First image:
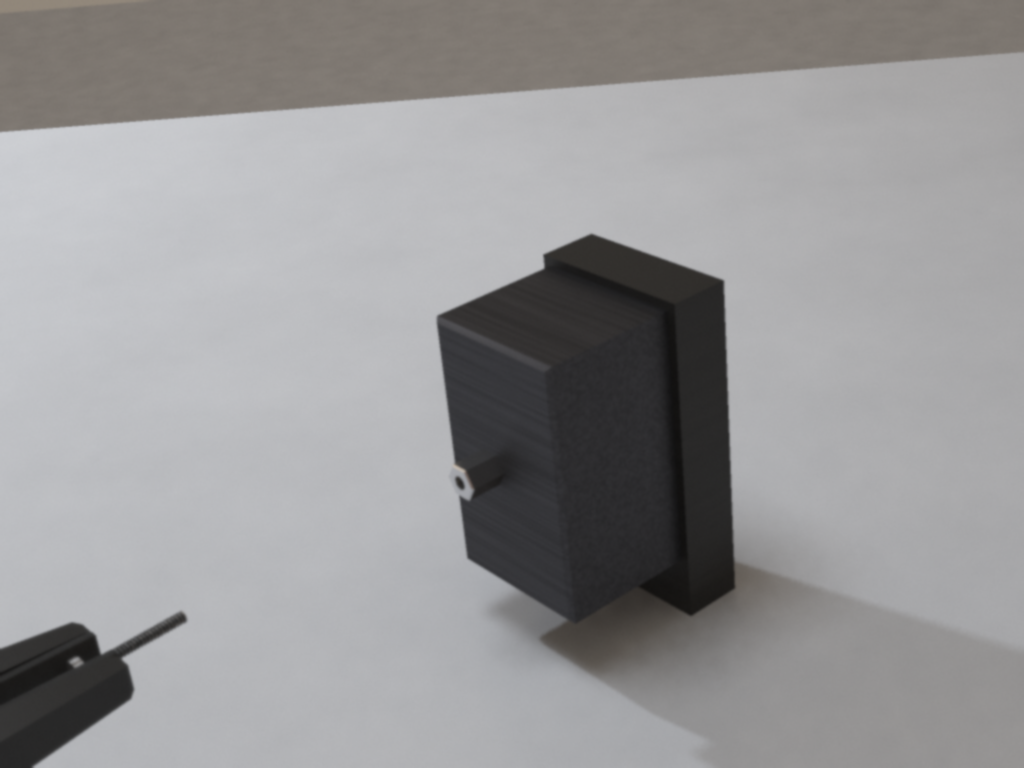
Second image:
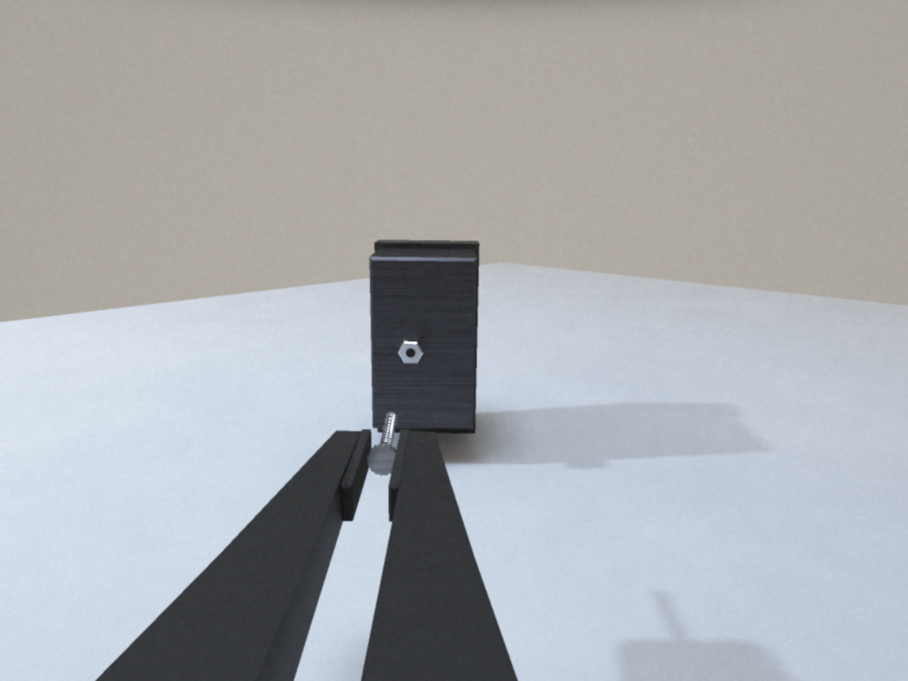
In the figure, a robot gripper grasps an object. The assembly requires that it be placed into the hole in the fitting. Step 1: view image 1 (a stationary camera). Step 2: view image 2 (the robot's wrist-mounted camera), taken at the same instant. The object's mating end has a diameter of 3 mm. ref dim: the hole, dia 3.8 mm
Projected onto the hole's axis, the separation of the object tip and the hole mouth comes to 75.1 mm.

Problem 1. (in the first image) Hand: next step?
Swing the object's back end 2° up in the image, pivoting on its tip. Shift the object 1.8 mm down in the image and 1.1 mm farther from the camera. Then guide it straight in.
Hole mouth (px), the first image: (459, 483)
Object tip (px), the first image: (184, 616)
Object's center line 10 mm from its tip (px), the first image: (143, 638)
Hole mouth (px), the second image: (410, 352)
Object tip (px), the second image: (391, 417)
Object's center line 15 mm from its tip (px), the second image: (386, 440)
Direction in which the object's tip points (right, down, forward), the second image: [-0.01, -0.26, 0.96]
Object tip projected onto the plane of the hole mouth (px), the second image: (410, 347)
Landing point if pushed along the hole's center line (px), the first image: (458, 475)

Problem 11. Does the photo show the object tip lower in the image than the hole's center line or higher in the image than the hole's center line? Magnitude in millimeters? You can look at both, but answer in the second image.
2.1 mm higher

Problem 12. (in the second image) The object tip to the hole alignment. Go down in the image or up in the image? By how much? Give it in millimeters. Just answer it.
2.1 mm down
